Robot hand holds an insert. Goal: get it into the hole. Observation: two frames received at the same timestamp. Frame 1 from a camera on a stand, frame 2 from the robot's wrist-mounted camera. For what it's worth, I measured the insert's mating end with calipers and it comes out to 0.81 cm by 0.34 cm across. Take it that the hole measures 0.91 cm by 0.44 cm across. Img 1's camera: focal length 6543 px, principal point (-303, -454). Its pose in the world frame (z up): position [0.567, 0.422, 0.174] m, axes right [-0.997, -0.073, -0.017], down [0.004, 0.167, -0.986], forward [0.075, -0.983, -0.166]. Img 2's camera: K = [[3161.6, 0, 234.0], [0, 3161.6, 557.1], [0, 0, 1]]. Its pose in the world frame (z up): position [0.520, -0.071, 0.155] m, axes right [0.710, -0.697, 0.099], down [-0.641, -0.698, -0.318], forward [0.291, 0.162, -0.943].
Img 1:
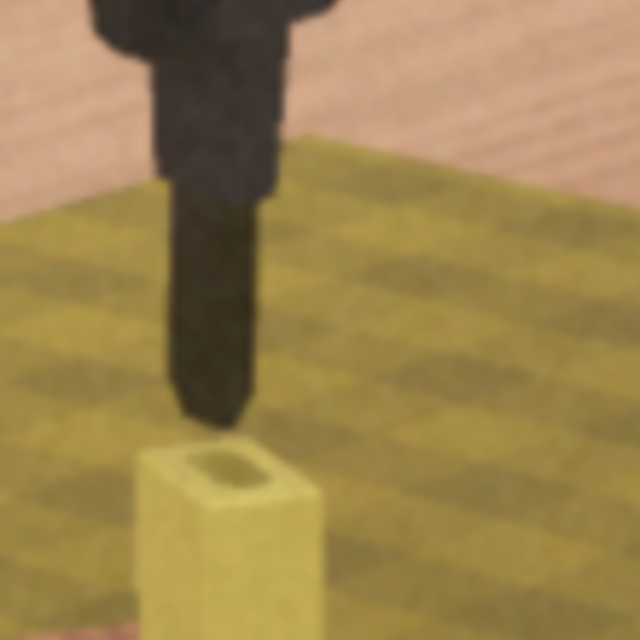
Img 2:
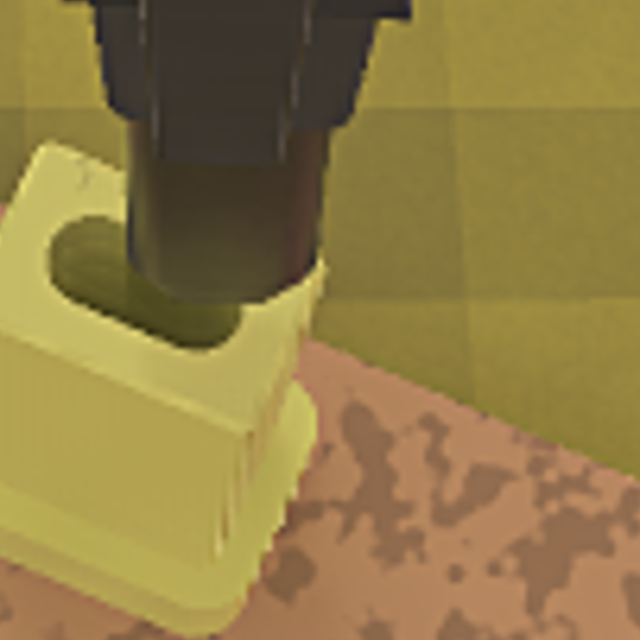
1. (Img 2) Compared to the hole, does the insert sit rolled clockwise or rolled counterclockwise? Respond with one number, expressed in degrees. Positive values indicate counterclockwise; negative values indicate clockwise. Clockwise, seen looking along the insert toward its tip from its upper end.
20
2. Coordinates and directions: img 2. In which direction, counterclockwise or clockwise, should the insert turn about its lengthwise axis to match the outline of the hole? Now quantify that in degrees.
Clockwise, 20°
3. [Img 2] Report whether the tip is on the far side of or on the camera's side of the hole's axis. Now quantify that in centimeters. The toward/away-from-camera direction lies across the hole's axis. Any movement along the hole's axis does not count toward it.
0.0 cm
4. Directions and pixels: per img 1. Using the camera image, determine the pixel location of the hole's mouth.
(229, 469)
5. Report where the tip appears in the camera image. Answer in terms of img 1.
(209, 420)
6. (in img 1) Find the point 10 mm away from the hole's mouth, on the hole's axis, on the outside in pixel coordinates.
(228, 336)
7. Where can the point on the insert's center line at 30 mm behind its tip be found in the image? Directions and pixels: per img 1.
(218, 29)
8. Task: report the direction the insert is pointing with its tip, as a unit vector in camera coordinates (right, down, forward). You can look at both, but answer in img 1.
[0.00, 0.97, 0.24]
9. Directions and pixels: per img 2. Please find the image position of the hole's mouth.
(145, 283)
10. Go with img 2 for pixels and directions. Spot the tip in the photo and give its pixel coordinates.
(219, 281)
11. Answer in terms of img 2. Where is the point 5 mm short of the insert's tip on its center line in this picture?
(222, 229)
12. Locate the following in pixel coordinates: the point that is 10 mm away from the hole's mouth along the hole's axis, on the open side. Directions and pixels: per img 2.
(163, 184)
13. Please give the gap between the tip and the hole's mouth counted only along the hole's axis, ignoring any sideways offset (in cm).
0.3 cm
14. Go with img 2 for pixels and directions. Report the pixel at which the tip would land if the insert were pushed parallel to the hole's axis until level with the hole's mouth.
(213, 307)
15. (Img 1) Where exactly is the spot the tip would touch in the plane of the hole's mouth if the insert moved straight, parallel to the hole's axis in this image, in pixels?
(209, 457)
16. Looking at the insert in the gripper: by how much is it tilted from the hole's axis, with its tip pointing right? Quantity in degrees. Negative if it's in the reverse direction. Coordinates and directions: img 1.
-1
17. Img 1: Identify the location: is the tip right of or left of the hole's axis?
Left
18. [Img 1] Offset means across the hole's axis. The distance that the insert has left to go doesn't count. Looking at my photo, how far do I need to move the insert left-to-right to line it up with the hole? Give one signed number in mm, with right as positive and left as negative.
+1 mm
